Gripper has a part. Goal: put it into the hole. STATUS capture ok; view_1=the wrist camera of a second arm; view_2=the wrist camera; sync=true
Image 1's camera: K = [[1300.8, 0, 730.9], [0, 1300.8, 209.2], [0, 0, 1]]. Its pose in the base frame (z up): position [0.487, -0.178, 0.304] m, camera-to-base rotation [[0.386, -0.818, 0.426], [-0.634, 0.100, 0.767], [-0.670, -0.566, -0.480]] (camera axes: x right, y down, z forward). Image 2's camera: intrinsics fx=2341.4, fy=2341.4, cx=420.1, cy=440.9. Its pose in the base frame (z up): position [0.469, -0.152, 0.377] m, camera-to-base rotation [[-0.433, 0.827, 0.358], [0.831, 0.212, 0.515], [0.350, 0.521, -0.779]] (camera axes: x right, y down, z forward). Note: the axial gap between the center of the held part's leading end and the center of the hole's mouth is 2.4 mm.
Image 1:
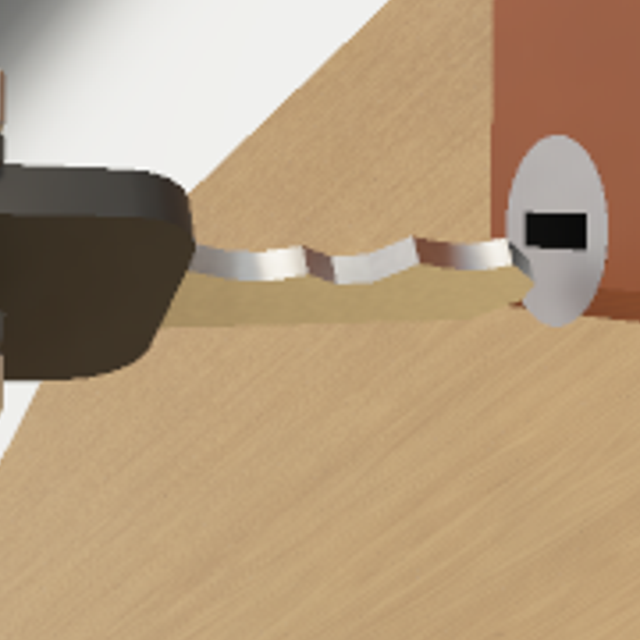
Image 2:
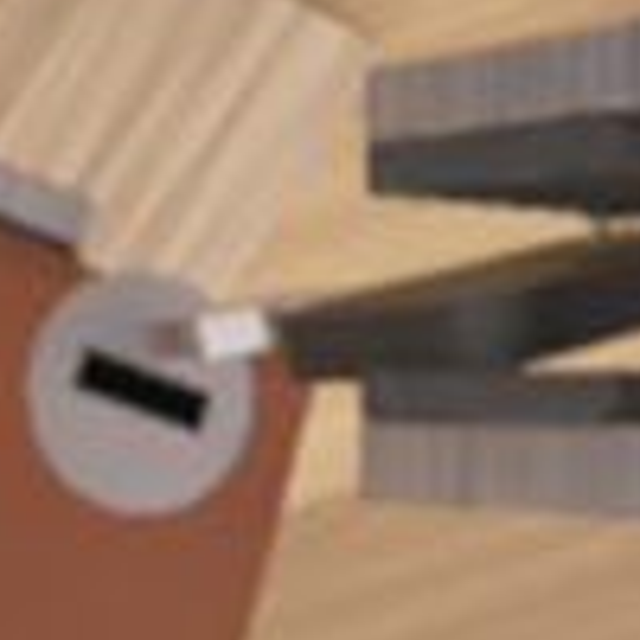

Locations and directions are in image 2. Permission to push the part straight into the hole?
Not yet. Roll the part 32.9° clockwise, as seen from its rear end. Move the part 3.1 mm toward the bottom of the picture and 1.5 mm to the near side. Then slide it straight in.
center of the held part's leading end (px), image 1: (525, 279)
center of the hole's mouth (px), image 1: (554, 230)
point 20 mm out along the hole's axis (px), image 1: (282, 229)
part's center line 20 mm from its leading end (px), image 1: (238, 281)
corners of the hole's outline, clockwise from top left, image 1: (524, 212), (586, 213), (586, 250), (524, 247)
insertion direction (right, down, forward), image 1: [0.77, 0.01, 0.64]
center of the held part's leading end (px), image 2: (177, 330)
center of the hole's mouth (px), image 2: (142, 391)
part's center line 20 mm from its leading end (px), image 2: (370, 312)
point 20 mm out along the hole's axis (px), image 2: (316, 371)
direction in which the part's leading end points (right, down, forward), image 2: [-0.56, 0.00, 0.83]
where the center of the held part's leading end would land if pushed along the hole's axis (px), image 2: (158, 333)
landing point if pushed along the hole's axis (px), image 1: (554, 278)
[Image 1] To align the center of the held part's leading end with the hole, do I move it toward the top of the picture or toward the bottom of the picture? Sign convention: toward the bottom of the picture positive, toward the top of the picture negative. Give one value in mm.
-3.5
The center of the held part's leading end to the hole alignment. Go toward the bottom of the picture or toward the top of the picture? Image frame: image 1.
up
